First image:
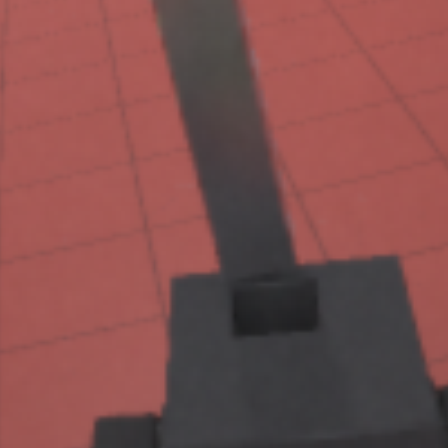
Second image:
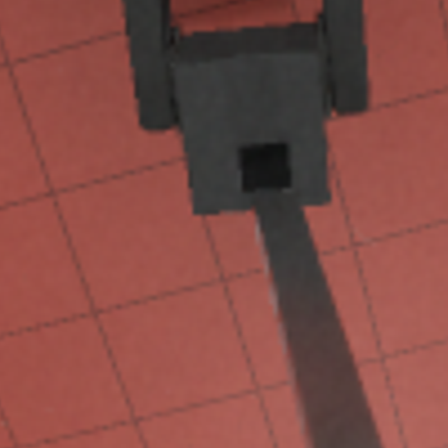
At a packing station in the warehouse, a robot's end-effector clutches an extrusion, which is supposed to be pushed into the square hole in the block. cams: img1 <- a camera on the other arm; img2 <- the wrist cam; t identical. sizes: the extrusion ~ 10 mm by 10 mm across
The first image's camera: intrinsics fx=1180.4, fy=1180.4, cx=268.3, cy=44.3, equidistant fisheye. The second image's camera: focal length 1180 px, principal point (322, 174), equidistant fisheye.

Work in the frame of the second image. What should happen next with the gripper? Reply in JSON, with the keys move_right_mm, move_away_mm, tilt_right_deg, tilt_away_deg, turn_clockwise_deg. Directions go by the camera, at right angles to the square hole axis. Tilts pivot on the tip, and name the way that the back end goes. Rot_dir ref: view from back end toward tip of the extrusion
{"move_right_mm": -2.7, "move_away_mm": -9.6, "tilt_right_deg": -6, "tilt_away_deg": 2, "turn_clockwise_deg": 0}

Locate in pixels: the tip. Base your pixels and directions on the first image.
(258, 253)

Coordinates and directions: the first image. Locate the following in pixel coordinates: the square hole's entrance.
(275, 307)

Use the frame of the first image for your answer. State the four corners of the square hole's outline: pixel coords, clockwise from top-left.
(232, 287), (314, 279), (321, 327), (234, 335)

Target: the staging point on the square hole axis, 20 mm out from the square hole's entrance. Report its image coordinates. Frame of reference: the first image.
(261, 169)

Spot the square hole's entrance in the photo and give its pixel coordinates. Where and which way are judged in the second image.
(265, 168)

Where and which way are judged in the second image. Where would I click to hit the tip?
(277, 213)

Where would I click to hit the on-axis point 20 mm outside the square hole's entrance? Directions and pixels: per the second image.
(264, 204)

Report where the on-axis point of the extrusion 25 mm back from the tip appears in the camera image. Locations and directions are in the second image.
(289, 259)

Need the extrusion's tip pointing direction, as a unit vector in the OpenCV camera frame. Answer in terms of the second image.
[-0.14, -0.33, 0.93]

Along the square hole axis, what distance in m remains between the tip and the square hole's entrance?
0.0020 m

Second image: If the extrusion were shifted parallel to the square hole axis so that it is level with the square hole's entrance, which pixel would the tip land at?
(277, 209)

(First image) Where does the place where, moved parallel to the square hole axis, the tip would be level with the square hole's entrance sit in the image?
(260, 265)

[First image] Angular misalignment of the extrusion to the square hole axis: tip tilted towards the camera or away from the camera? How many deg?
1° away

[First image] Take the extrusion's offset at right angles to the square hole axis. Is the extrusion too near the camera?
No

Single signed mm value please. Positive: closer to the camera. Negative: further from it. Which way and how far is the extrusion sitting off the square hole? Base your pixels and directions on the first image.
-9.9
